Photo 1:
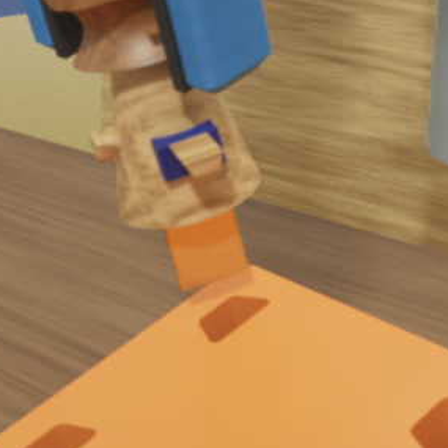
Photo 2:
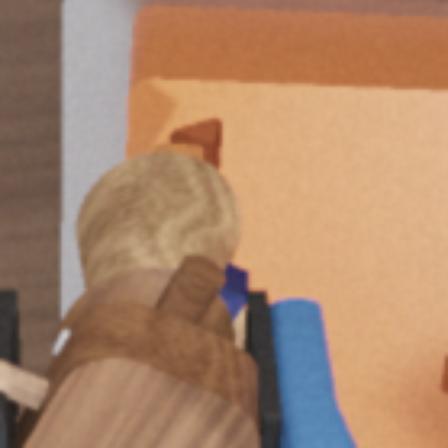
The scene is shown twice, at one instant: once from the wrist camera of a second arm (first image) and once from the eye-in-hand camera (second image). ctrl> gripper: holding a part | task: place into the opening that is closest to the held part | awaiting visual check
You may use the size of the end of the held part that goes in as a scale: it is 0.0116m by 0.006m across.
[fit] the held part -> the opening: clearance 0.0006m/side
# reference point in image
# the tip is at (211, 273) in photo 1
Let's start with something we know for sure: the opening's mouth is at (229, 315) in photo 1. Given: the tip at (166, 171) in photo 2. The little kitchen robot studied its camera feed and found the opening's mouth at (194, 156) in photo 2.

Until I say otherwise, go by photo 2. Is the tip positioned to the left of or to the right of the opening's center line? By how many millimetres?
3.9 mm left
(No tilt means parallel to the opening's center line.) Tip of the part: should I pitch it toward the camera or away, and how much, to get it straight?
Toward, 2°
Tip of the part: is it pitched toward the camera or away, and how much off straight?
Away, 2°
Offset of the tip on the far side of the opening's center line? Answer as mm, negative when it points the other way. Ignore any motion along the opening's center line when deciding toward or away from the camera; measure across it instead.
-1.5
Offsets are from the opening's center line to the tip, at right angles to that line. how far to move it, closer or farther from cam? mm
farther, 1.5 mm
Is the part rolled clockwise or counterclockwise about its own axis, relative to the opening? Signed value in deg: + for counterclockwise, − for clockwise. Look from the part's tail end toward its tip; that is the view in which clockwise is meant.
-24
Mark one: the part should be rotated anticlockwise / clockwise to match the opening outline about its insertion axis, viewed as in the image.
anticlockwise
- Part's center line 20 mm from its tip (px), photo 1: (181, 164)
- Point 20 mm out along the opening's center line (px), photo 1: (202, 211)
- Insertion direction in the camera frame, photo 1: [0.23, 0.86, 0.46]
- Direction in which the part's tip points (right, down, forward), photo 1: [0.24, 0.88, 0.40]
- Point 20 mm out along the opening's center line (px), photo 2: (195, 238)
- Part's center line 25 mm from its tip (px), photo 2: (153, 274)
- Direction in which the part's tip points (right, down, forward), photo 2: [0.08, -0.53, 0.84]
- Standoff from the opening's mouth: 6.1 mm
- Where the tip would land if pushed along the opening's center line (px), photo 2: (166, 147)
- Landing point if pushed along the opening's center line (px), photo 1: (219, 303)
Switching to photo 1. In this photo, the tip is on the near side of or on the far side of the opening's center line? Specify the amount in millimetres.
4.0 mm to the far side
